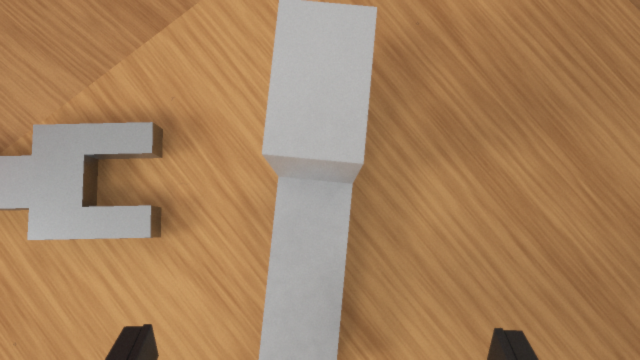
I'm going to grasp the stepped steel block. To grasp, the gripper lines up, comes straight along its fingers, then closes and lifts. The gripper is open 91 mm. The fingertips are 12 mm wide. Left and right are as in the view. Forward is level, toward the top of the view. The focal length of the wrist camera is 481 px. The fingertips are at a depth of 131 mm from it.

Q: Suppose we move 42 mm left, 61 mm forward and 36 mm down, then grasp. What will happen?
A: A finger hits the stepped steel block on the way in.

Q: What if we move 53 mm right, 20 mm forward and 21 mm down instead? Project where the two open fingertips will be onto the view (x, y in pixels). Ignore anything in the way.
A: [345, 262] and [631, 265]

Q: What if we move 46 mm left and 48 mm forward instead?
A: [3, 165] and [322, 168]
